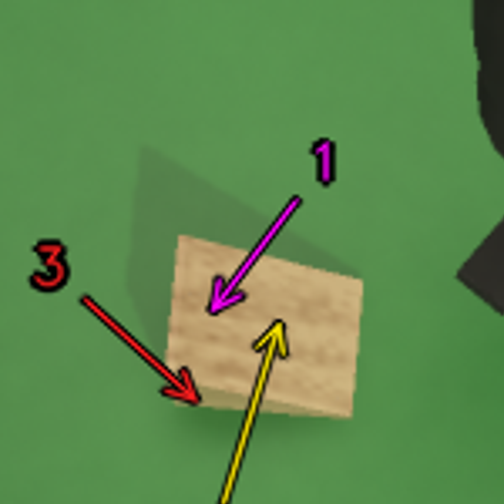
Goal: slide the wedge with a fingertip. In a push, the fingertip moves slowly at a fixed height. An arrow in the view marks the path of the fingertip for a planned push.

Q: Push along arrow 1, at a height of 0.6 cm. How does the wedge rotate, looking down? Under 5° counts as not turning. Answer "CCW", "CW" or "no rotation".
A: CCW
